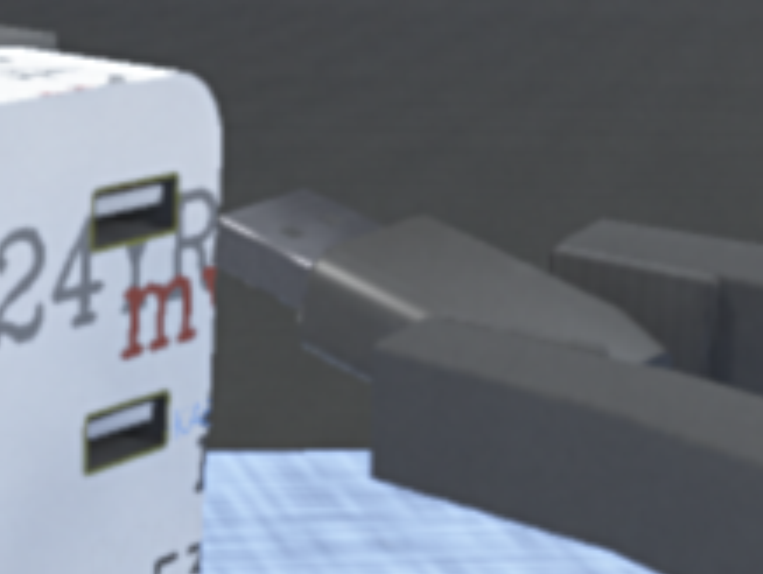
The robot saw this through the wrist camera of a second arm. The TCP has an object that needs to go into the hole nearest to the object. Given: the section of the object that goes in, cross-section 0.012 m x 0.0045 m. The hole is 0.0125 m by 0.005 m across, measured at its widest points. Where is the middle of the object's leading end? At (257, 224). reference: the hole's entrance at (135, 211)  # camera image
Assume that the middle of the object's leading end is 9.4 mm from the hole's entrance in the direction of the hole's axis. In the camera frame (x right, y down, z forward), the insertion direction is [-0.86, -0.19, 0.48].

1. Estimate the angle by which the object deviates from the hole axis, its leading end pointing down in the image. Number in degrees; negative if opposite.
-14
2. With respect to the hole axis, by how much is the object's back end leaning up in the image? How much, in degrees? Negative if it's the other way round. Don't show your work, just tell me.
-14
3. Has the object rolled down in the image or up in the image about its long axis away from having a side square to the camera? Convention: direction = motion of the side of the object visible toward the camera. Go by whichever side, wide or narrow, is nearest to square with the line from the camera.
down
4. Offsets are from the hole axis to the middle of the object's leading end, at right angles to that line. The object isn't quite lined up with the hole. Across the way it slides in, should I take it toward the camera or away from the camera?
toward
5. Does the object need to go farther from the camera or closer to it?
Closer to the camera, by 4.9 mm.
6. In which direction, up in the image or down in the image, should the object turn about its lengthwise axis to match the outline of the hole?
up
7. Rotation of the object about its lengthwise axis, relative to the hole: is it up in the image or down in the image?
down
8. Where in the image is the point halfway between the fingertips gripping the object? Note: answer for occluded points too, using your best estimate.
(493, 342)
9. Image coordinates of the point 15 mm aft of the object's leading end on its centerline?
(391, 292)
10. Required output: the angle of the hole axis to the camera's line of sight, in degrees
56°
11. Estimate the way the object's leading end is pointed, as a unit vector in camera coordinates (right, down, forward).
[-0.77, -0.42, 0.48]
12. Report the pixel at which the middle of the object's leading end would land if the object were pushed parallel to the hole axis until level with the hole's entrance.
(168, 208)
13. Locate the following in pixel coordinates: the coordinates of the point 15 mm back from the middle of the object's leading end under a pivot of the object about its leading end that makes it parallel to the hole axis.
(407, 251)
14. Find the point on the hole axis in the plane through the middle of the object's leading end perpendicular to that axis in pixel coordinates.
(225, 228)
